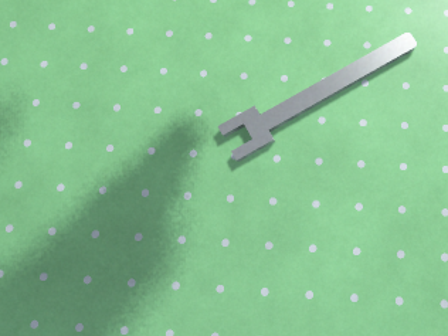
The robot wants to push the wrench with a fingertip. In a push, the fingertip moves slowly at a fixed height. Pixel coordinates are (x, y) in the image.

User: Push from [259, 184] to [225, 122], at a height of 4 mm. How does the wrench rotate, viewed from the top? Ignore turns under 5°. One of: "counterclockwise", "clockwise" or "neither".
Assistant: clockwise
